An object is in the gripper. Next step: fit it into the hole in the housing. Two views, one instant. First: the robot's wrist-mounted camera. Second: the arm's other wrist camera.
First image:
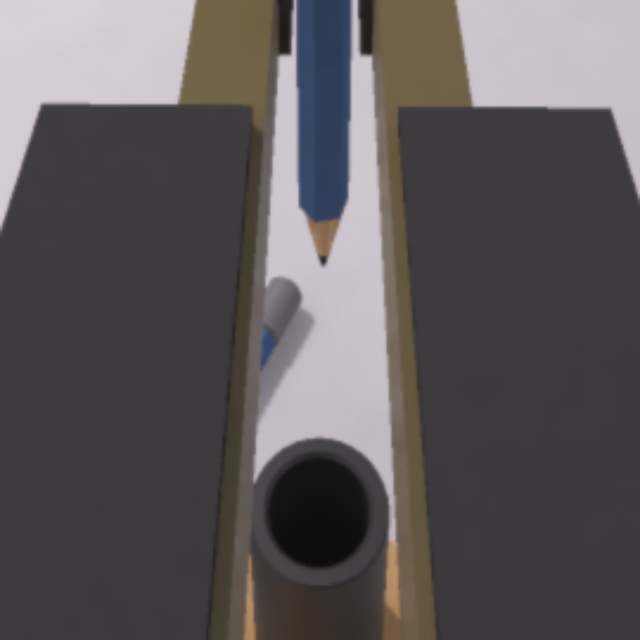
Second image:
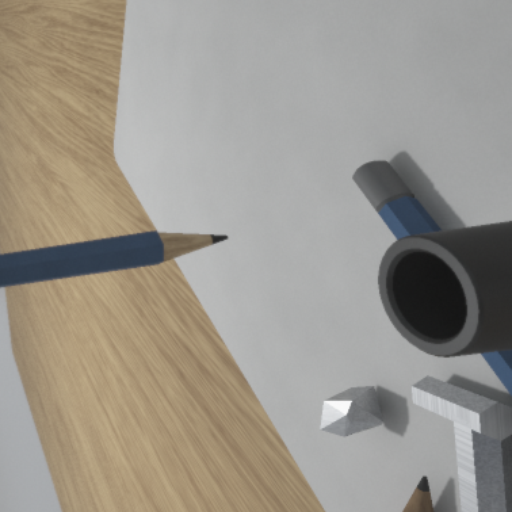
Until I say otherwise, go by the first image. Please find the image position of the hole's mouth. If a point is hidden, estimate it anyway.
(319, 508)
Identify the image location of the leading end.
(323, 264)
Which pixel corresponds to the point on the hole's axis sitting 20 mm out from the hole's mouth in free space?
(319, 428)
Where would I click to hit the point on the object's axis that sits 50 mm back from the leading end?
(324, 29)
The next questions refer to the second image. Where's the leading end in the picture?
(227, 237)
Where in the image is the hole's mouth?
(423, 295)
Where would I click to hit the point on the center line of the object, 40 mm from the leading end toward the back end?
(41, 265)
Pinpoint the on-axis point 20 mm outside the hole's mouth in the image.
(299, 312)
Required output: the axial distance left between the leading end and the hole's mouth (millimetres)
19.2 mm
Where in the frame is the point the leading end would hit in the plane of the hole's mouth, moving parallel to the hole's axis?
(321, 223)
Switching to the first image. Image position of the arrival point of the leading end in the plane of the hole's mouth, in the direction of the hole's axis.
(323, 339)
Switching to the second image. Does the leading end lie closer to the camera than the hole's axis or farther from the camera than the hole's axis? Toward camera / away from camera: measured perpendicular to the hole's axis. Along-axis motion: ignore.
Farther
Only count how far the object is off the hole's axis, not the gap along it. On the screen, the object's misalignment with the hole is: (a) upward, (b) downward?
(a) upward
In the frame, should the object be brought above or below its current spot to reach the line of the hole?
Below
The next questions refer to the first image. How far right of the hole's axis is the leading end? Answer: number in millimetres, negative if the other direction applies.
0.6
